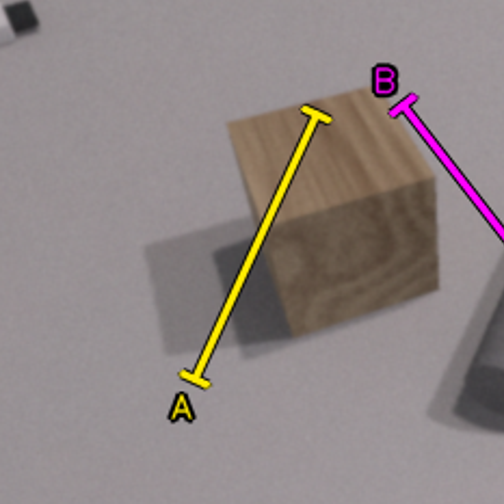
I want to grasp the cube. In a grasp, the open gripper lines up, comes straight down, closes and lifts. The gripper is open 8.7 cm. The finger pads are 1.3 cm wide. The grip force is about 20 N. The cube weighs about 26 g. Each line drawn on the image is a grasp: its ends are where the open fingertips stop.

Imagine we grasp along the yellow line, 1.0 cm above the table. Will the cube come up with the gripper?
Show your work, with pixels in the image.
Open fingertips: (194, 379) and (316, 114)
Way in: clear.
The fingers overlap it by 2.5 cm from their tips.
They meet a corner or a slope.
That's too steep for friction to hold.
Answer: No.
